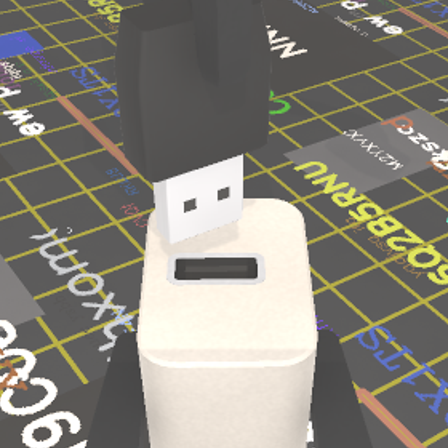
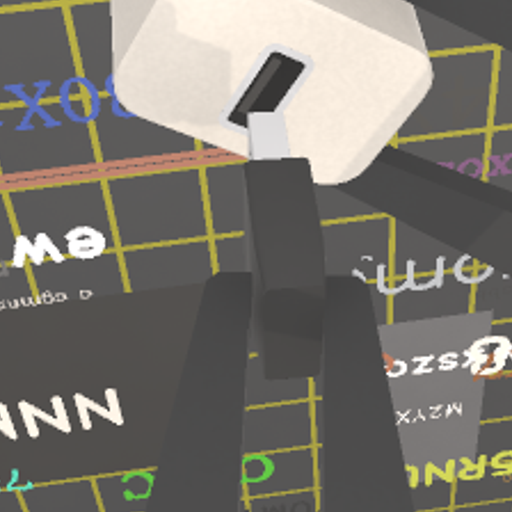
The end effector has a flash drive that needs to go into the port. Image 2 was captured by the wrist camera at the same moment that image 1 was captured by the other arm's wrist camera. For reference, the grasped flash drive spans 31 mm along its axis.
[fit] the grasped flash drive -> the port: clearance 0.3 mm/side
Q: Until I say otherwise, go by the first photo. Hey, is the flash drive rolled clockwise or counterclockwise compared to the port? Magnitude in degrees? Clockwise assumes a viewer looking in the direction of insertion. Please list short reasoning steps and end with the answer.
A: Across its tip, its midline runs from [163, 237] to [235, 211]
Matched to the port, that would run from [158, 224] to [241, 223]
So it's rolled about 30° counterclockwise
=> Counterclockwise, 30 degrees
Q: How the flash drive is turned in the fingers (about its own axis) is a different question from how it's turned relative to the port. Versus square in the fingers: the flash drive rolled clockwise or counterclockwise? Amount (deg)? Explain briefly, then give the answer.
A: Across its tip, its midline runs from [163, 237] to [235, 211]
Square in the fingers, that would run from [163, 237] to [235, 211]
So it's rolled about 0°
=> 0 degrees
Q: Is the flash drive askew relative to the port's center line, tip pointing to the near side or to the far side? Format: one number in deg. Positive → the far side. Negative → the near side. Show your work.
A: Tip at [200, 224]
30 mm back along its center line: [192, 18]
If it were straight, that would be at [192, 18]
The difference has a component of 0.0 px to the near side
At about 3.72 px/mm, that's 0.0 / 3.72 = 0.0 mm
Its rear end leans asin(0.0 / 30) = 0° that way
=> 0
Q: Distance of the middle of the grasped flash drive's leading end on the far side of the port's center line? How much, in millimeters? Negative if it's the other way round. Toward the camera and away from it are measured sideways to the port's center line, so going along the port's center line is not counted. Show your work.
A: The first photo: tip at [200, 224], port at [216, 268]
The second photo: tip at [265, 147], port at [265, 92]
Let g be the gap along the axis, d the offset away from the first photo's camera, and s the offset to the right in the first photo
s ≈ -2.2 mm
In the first photo it looks 6.4 mm out along the axis: 0.76 g + 0.64 d + 0.01 s = 6.4
In the second photo it looks 6.8 mm out along the axis: 0.63 g - 0.46 d - 0.63 s = 6.8
Solving: g = 8.5 mm, d = -0.1 mm
=> -0.1
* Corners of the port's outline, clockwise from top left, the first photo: [175, 258], [256, 257], [257, 279], [174, 280]
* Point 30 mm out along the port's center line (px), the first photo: [211, 85]
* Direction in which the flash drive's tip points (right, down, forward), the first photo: [0.00, 0.68, 0.73]
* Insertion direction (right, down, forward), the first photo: [0.00, 0.68, 0.73]
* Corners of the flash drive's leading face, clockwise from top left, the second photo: [247, 111], [283, 109], [281, 181], [247, 183]
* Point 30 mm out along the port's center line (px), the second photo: [292, 257]
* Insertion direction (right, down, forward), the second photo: [-0.12, -0.77, 0.62]
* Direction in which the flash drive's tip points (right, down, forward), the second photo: [-0.12, -0.77, 0.62]
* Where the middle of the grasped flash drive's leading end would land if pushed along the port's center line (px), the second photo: [258, 104]
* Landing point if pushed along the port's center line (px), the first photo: [202, 269]
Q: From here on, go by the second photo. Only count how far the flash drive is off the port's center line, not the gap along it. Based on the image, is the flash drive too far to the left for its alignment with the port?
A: Yes
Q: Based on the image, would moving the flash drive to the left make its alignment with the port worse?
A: Yes
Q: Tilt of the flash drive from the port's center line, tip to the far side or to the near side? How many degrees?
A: 0 degrees
